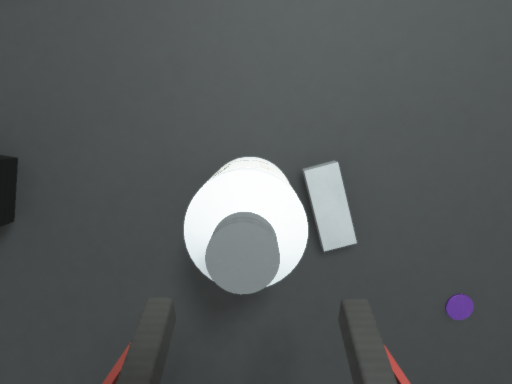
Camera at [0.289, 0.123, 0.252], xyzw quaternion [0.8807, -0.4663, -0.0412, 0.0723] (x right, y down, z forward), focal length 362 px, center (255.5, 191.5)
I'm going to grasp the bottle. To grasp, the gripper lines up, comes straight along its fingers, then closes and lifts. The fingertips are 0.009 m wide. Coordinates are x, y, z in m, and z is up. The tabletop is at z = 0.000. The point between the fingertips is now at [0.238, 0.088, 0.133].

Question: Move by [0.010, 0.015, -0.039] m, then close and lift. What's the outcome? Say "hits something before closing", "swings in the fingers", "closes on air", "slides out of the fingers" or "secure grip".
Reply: secure grip

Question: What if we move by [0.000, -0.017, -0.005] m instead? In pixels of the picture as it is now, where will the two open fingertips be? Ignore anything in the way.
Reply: [215, 325] and [372, 326]

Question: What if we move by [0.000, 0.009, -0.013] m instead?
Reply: [162, 279] and [312, 280]

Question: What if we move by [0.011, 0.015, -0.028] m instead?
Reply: [174, 238] and [311, 238]

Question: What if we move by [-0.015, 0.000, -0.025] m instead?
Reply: [169, 307] and [305, 308]

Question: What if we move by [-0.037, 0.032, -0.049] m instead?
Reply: [103, 283] and [220, 283]

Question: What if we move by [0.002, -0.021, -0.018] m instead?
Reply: [231, 311] and [374, 312]
